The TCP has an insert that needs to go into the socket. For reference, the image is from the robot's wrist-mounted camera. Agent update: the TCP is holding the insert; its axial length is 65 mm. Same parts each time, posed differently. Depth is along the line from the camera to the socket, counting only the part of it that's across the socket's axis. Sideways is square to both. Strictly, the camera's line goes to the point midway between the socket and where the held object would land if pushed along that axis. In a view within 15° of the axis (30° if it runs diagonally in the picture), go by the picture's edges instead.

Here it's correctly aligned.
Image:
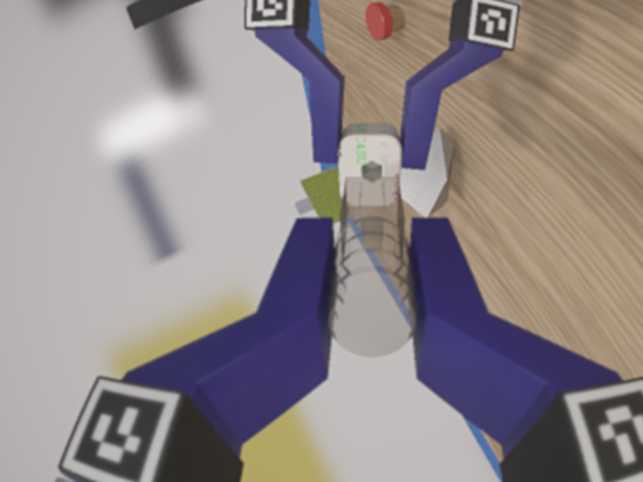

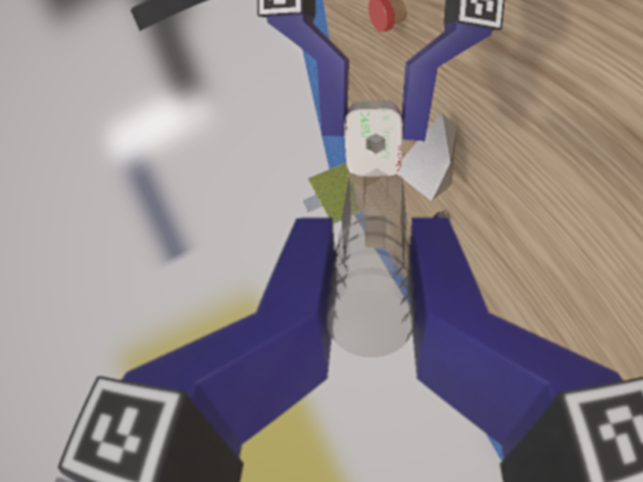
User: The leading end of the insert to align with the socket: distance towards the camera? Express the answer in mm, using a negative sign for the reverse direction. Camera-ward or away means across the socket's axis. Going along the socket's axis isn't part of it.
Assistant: 4.7

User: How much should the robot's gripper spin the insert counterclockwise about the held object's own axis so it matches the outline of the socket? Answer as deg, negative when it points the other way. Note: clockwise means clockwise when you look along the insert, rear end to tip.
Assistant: 2
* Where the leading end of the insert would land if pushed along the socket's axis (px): (376, 154)

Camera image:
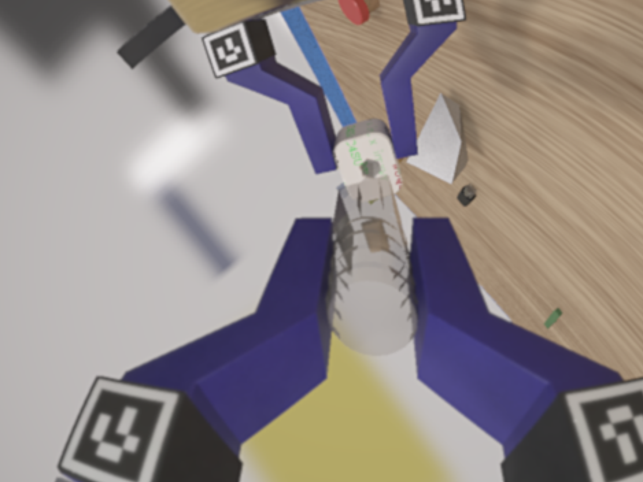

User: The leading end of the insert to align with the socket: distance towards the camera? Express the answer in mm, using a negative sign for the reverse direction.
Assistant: -1.7

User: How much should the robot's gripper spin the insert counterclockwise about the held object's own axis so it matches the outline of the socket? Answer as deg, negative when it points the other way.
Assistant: 0
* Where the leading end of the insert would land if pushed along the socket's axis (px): (369, 165)

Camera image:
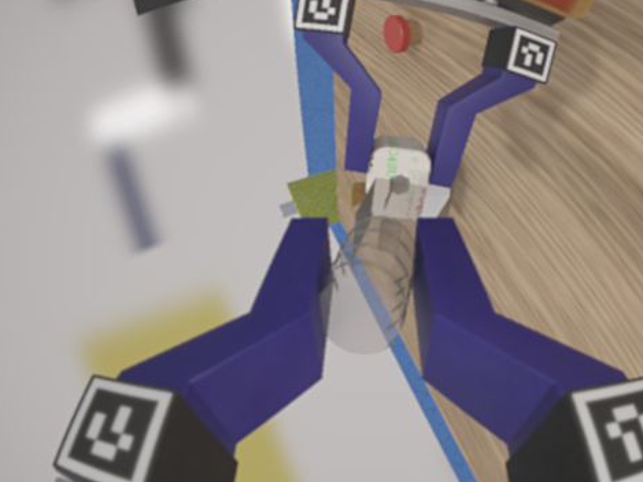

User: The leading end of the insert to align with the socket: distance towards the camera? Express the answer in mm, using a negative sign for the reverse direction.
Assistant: -3.0

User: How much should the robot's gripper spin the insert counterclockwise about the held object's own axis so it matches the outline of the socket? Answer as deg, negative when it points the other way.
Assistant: 1
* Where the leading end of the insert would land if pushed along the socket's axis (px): (401, 177)

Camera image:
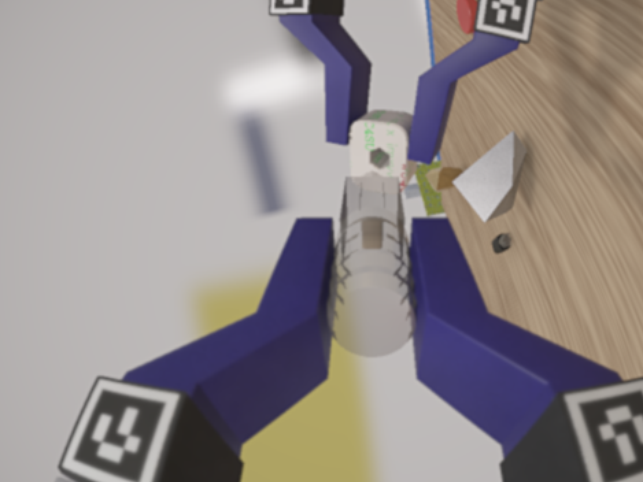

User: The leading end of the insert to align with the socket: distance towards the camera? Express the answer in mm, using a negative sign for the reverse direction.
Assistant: 2.3

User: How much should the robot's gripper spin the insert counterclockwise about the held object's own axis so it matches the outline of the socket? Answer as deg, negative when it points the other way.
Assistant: 0
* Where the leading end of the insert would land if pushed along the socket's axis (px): (382, 168)

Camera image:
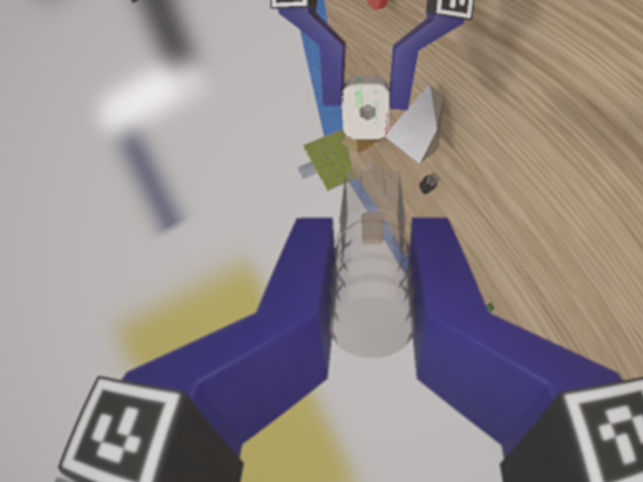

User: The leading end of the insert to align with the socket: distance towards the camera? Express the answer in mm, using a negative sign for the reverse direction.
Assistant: 0.6

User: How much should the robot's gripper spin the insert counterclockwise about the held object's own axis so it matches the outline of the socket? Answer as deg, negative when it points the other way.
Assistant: 1
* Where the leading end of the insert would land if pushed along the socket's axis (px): (372, 113)

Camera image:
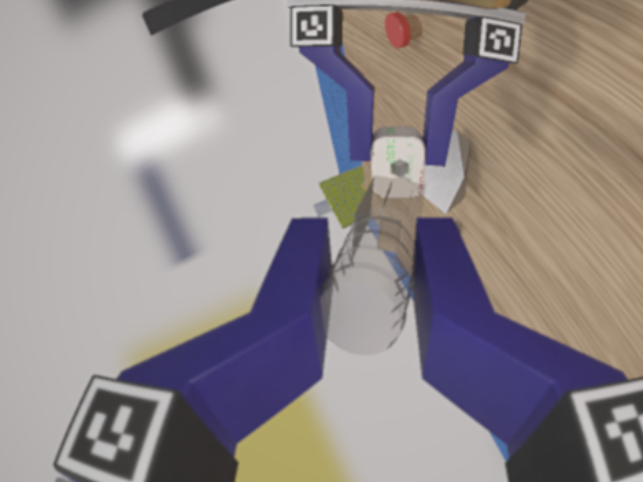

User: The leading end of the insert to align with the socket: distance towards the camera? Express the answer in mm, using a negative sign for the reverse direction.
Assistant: -6.5

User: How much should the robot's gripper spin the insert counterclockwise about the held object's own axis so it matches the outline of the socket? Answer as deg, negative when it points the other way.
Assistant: 7
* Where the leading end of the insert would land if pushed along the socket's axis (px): (399, 154)

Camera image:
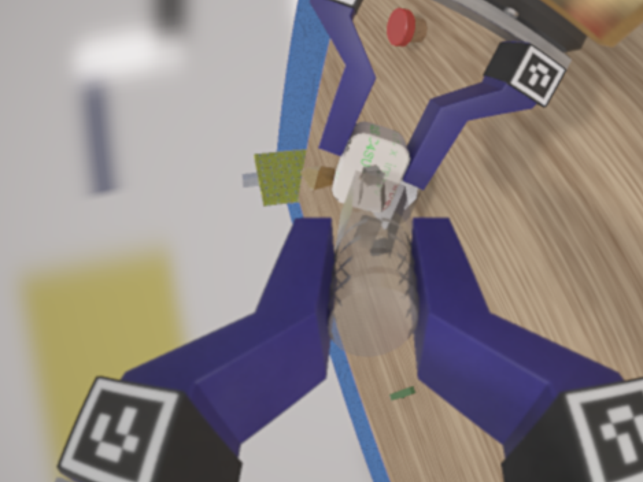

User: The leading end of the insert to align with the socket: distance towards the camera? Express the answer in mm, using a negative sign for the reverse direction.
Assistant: 0.0

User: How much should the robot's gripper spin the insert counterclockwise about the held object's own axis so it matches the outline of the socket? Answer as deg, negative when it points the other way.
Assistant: 0
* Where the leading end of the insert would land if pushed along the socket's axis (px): (372, 176)
